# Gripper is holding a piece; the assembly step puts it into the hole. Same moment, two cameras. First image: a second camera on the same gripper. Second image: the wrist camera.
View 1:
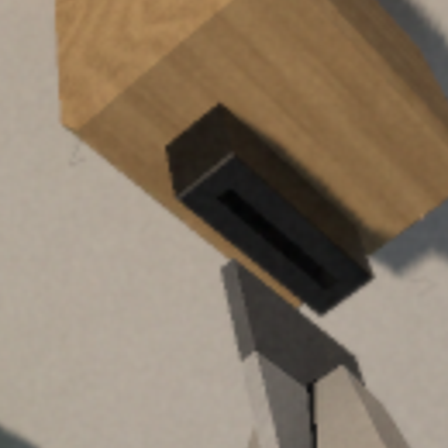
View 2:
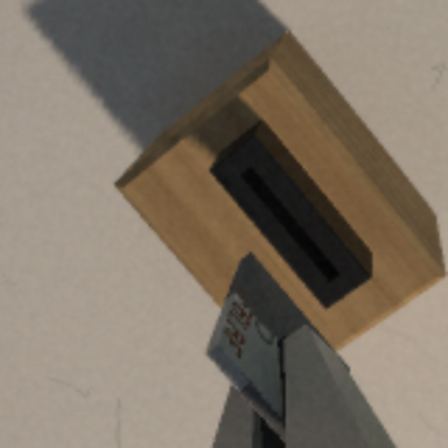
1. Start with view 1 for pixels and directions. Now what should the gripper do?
Move the piece 1.2 mm right and 7.2 mm away from the camera. Then push it straight in.
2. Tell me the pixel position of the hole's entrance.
(280, 241)
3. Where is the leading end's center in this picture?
(291, 313)
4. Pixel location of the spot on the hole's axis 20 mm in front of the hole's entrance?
(308, 341)
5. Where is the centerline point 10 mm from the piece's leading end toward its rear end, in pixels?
(307, 372)
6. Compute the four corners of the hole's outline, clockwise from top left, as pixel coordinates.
(216, 198), (230, 187), (339, 281), (325, 291)
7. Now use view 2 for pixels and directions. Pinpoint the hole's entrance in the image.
(291, 225)
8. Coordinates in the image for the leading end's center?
(296, 314)
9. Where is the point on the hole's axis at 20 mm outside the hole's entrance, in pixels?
(279, 267)
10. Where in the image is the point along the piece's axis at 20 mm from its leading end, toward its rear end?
(284, 375)
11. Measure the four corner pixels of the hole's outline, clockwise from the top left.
(240, 175), (251, 166), (340, 274), (329, 282)
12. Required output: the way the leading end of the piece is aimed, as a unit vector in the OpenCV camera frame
[0.12, -0.35, 0.93]
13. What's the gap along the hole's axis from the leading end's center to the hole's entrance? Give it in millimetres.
21.7 mm
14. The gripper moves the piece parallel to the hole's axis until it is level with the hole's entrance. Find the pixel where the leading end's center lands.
(306, 263)
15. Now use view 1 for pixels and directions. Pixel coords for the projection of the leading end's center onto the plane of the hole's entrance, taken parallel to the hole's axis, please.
(260, 204)
